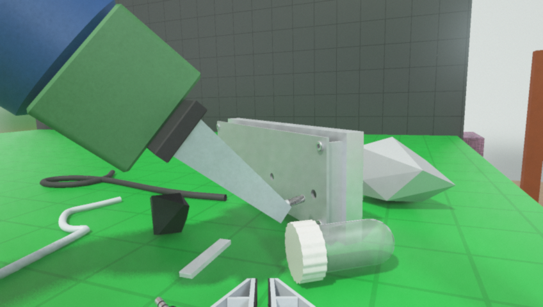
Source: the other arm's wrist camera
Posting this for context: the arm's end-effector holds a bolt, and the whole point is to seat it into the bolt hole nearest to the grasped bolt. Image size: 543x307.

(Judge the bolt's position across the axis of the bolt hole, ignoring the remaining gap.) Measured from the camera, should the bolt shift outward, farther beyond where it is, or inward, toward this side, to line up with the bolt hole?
Outward
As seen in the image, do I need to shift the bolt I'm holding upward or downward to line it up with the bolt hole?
upward
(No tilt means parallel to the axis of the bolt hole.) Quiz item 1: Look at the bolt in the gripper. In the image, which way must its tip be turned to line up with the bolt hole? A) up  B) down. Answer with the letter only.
B
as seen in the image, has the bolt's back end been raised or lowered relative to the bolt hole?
it's been lowered.
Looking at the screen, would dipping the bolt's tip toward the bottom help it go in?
Yes
